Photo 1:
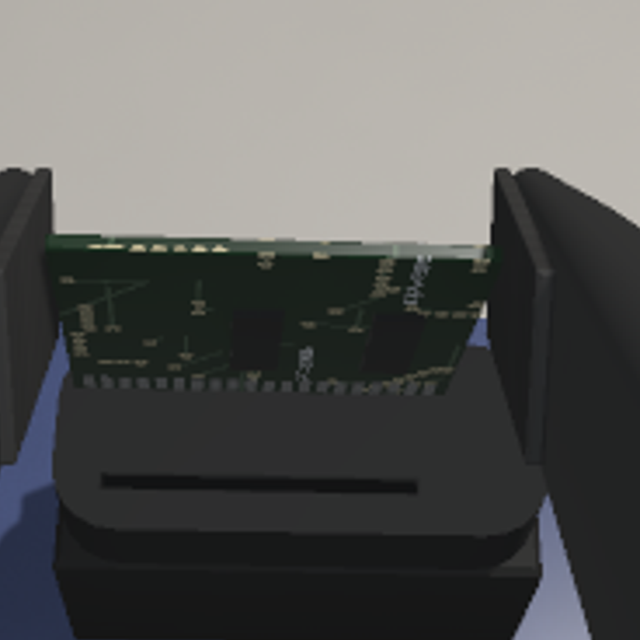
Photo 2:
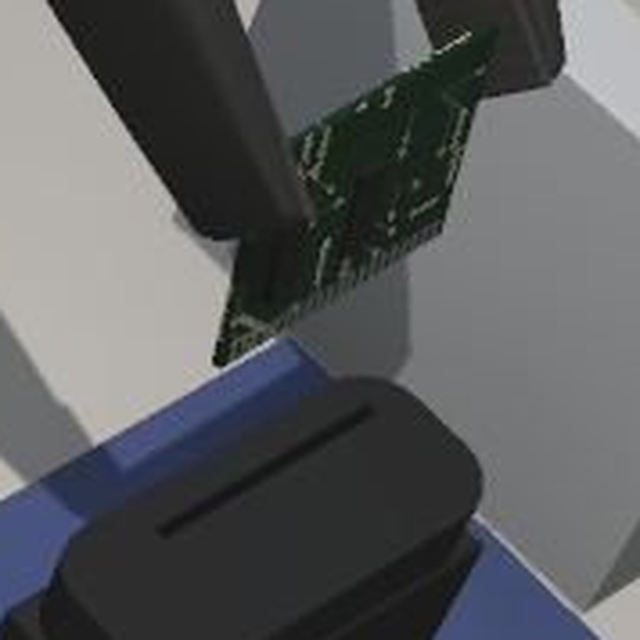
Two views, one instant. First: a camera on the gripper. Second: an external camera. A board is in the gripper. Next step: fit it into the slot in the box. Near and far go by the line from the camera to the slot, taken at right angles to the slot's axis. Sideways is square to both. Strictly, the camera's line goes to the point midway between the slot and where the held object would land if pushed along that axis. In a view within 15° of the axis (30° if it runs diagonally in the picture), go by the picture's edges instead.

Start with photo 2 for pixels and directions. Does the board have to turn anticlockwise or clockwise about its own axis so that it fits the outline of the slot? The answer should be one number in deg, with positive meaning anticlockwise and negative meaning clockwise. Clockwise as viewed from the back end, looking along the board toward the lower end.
-1
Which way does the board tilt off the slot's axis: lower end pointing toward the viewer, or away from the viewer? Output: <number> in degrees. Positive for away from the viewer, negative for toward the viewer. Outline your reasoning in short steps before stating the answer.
Lower end at [327, 298]
30 mm back along its center line: [369, 136]
If it were straight, that would be at [395, 150]
The difference has a component of 4.5 px away from the viewer
At about 5.56 px/mm, that's 4.5 / 5.56 = 0.8 mm
Its back end leans asin(0.8 / 30) = 2° that way, so its lower end points toward the viewer
Final answer: -2
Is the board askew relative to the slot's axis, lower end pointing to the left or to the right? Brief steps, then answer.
Lower end at [327, 298]
30 mm back along its center line: [369, 136]
If it were straight, that would be at [395, 150]
The difference has a component of 30.2 px to the left
At about 7.9 px/mm, that's 30.2 / 7.9 = 3.8 mm
Its back end leans asin(3.8 / 30) = 7° that way, so its lower end points to the right
Final answer: right
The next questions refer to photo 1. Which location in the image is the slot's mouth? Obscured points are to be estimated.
[258, 483]
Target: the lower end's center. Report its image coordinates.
[260, 385]
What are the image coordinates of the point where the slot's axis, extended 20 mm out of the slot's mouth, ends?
[259, 419]
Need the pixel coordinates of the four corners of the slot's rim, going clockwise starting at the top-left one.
[101, 473], [416, 479], [417, 493], [100, 487]
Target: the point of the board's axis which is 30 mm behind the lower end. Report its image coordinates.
[272, 282]
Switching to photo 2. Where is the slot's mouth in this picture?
[268, 468]
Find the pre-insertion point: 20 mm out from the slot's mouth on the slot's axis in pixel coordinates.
[309, 381]
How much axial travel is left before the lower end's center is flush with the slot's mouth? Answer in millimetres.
34.9 mm
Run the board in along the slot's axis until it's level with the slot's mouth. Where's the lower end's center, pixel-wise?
[255, 455]
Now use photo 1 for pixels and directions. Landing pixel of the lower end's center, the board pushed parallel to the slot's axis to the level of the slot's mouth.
[258, 503]
